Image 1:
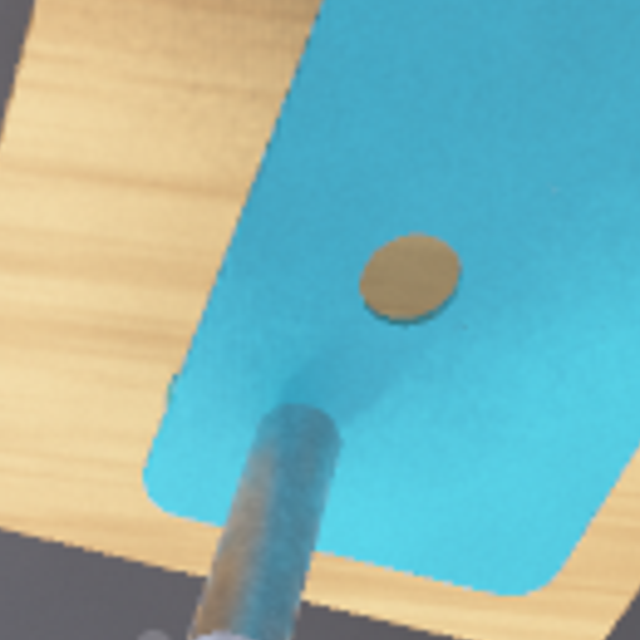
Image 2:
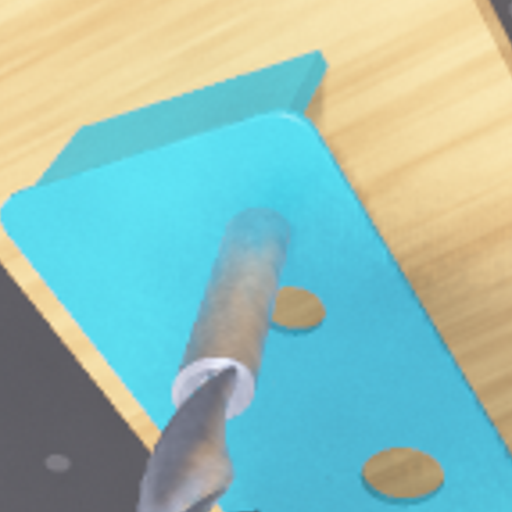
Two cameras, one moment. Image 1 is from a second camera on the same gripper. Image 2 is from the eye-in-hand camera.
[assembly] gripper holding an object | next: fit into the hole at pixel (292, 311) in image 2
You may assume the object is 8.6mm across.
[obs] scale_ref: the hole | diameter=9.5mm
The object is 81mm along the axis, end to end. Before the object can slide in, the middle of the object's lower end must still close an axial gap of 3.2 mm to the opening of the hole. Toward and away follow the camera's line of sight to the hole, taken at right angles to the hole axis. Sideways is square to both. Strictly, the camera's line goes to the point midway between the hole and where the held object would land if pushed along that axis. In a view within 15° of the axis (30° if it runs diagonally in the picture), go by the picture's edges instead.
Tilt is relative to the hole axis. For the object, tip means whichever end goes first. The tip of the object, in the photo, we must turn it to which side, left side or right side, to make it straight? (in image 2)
right

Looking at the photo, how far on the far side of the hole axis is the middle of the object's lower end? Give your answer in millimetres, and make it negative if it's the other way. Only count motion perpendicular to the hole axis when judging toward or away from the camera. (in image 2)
-15

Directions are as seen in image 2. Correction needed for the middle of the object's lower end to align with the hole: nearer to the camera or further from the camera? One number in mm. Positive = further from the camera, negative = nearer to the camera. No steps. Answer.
15

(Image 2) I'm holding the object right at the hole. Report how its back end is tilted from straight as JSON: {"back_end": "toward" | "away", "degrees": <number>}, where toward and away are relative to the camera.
{"back_end": "toward", "degrees": 13}

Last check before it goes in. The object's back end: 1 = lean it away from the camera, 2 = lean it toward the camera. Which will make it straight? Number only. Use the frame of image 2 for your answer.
1
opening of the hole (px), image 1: (410, 281)
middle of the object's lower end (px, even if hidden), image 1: (299, 435)
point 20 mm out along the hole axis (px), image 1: (440, 399)
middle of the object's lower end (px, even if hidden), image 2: (258, 231)
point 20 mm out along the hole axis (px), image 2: (248, 418)
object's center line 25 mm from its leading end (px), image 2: (229, 336)
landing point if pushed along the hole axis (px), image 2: (266, 216)
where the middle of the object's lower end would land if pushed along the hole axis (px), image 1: (296, 417)

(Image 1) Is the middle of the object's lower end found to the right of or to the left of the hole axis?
left

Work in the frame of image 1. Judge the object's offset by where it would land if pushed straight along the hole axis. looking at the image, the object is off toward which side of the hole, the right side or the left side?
the left side
